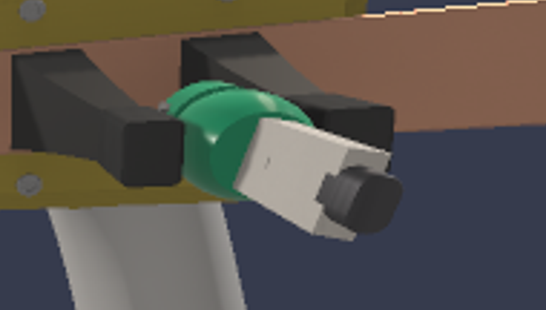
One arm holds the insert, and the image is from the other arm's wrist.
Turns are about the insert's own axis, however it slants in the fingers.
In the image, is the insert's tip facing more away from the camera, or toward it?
toward
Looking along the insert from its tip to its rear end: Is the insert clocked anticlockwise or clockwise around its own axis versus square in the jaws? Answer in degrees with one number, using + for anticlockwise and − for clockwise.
-15.2
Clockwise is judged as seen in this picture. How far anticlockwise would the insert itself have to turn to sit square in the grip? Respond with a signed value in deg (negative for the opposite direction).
15.2
